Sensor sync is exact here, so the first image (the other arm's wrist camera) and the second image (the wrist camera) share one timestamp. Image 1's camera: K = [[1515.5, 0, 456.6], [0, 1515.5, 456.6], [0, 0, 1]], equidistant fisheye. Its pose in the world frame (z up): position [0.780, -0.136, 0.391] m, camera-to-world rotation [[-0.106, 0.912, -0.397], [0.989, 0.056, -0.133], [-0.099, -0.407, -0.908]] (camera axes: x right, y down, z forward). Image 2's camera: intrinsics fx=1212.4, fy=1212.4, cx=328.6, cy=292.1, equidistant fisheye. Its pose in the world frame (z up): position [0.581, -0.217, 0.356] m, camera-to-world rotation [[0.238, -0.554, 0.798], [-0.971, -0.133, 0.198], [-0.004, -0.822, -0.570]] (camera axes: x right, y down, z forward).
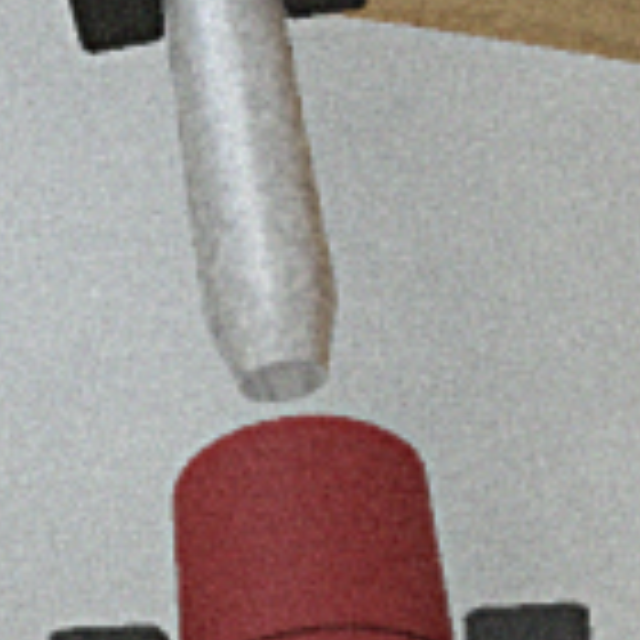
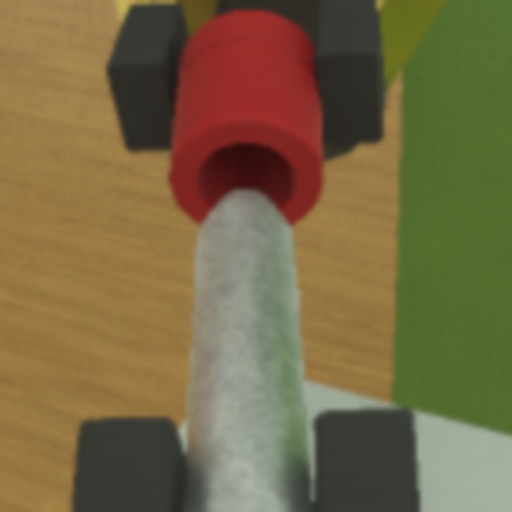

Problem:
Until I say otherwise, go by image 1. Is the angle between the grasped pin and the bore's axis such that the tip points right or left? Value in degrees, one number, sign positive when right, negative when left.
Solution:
+3.5
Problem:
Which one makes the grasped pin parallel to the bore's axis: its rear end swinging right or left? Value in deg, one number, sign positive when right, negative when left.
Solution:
+3.5
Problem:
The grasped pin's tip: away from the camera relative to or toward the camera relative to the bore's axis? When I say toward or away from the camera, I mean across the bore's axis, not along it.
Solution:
Toward
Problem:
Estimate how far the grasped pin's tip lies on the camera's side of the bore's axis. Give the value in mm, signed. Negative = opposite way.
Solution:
+2.5
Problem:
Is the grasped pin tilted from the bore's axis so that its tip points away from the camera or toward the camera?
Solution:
Away
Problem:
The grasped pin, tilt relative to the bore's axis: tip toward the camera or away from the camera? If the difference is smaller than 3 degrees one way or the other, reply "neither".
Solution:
Away
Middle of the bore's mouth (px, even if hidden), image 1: [299, 490]
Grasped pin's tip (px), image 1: [283, 382]
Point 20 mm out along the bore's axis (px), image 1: [282, 323]
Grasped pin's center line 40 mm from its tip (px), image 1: [230, 53]
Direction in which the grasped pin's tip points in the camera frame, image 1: [0.20, 0.90, -0.39]
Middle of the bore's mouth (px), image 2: [246, 181]
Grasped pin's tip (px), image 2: [245, 215]
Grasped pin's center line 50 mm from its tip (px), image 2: [247, 446]
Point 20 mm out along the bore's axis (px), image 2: [244, 275]
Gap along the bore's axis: 10.6 mm
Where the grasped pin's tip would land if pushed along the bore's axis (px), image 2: [246, 168]
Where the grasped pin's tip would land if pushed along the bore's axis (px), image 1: [292, 474]
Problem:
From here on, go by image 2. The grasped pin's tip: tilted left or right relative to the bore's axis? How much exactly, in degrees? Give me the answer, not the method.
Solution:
Left, 0.9 degrees
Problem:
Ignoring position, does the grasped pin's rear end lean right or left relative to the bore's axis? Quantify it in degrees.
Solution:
Right, 0.9 degrees
